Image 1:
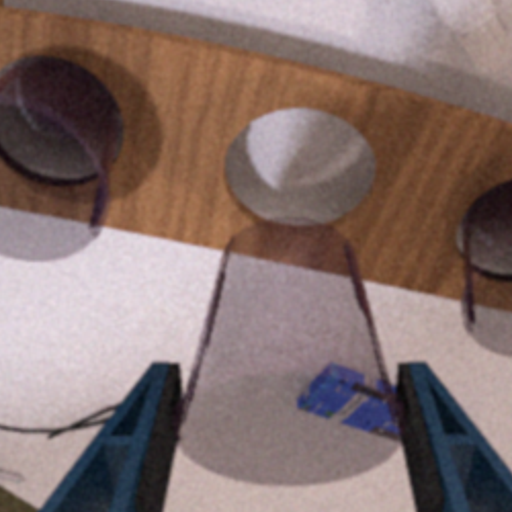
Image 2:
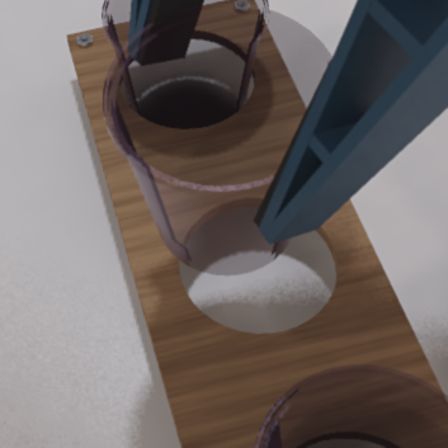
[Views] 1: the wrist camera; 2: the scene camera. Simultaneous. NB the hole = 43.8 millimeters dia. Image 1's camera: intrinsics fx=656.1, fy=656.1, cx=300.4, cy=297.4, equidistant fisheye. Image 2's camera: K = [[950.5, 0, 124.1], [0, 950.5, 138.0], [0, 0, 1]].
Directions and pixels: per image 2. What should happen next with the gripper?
Swing the gripped component's rear end 4° away from the viewer, pivoting on its leading end. Move the gripped component 0.009 m to the right and 0.003 m away from the viewer. Then push it straight in.
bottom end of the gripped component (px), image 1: (288, 267)
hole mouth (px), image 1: (299, 175)
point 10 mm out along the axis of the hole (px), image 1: (299, 196)
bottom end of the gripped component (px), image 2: (226, 212)
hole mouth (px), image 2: (257, 262)
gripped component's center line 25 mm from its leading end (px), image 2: (223, 157)
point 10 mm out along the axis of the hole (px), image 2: (259, 242)
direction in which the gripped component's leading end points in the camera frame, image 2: [0.11, 0.58, 0.81]
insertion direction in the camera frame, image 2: [0.07, 0.63, 0.78]
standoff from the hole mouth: 0.028 m
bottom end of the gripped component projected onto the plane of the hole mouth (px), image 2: (225, 271)
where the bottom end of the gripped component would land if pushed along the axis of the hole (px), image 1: (292, 201)
